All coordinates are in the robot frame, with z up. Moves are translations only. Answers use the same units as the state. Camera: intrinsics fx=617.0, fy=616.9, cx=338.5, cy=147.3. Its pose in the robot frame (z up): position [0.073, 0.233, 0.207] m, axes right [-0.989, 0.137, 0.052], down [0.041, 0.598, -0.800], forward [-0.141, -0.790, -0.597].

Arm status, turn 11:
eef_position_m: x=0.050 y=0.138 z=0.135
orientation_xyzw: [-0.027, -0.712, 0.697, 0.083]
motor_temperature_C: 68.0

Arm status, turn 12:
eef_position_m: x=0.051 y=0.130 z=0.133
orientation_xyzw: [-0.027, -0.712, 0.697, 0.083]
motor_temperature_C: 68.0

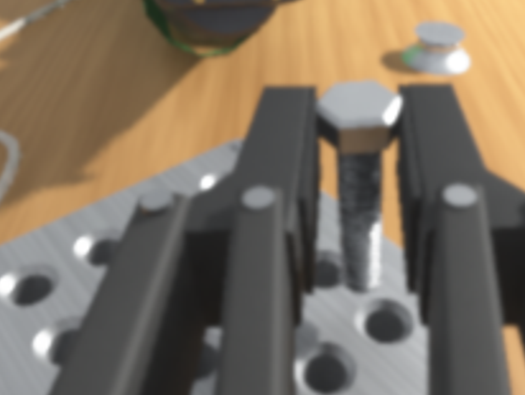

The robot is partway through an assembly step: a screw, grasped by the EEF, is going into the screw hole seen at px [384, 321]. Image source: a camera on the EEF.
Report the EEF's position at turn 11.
x=0.050 y=0.138 z=0.135
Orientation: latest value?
[-0.027, -0.712, 0.697, 0.083]
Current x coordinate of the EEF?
0.051 m
